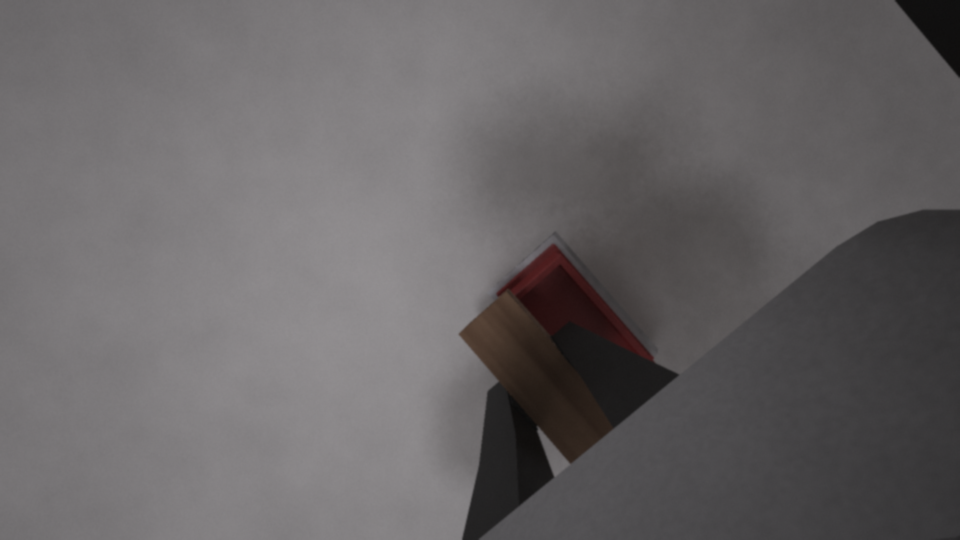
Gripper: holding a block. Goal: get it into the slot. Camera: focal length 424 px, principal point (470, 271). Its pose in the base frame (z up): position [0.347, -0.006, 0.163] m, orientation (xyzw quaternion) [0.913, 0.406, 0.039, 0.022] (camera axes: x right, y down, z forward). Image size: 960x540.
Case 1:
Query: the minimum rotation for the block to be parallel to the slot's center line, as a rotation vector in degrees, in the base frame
[0, 10, 1]

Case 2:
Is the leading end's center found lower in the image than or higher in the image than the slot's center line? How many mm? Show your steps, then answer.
Leading end at (535, 359), slot at (584, 335)
Gap along the axis ≈ 5.7 mm
Pushed straight in, it lands at (532, 353)
Its miss has a component of 18.6 px toward the bottom of the picture
Scale that way ≈ 2.75 px/mm
Offset = 18.6 / 2.75 = 6.8 mm
Answer: lower, 6.8 mm

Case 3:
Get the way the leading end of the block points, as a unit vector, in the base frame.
[0.17, 0.07, -0.98]

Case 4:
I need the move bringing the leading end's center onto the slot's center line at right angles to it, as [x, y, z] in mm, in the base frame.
[7.0, 17.9, 1.3]

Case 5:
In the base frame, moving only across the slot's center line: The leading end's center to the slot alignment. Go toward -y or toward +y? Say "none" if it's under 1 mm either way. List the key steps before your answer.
Move to the right ≈ 18.1 mm, along [0.67, 0.74, 0.06]
Move toward the bottom of the picture ≈ -6.8 mm, along [0.74, -0.67, -0.05]
y: 18.1 × 0.74 + -6.8 × -0.67 = 18.0 mm
Answer: +y

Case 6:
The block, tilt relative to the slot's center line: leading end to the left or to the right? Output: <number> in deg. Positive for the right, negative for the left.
6

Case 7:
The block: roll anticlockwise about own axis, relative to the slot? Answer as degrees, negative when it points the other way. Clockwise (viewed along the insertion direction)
0

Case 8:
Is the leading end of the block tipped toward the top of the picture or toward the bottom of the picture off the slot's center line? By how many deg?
down, 8°
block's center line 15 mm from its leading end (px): (537, 368)
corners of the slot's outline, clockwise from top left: (516, 302), (560, 263), (651, 367), (607, 403)
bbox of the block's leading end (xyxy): [468, 288, 603, 430]
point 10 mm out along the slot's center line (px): (592, 343)
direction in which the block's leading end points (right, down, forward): [0.11, 0.01, 0.99]
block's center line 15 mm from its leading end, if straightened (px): (542, 375)
